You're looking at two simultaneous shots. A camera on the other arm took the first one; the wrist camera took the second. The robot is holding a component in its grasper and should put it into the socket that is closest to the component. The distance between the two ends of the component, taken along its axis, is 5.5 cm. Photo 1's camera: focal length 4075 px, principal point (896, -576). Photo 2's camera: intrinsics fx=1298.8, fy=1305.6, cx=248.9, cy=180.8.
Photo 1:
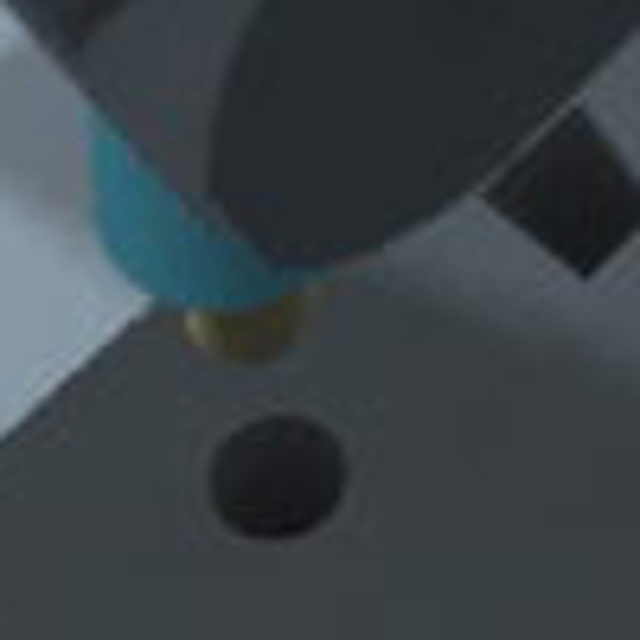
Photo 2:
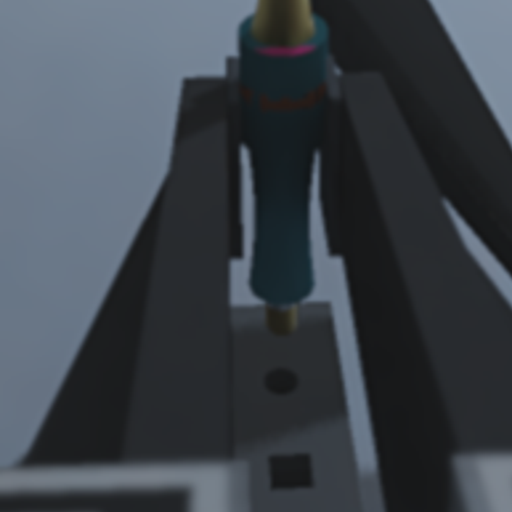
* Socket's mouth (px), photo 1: (278, 477)
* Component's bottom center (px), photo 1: (254, 320)
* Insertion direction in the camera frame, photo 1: [-0.02, 0.68, 0.74]
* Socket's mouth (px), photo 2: (281, 381)
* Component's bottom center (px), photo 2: (281, 327)
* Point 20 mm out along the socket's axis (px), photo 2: (281, 259)
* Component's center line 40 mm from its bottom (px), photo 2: (282, 36)
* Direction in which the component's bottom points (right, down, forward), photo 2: [0.01, 0.79, 0.61]
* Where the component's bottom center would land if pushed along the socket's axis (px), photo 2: (281, 382)
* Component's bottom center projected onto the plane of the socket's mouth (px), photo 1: (281, 473)
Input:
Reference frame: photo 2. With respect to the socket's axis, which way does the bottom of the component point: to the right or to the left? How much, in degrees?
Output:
0.0°
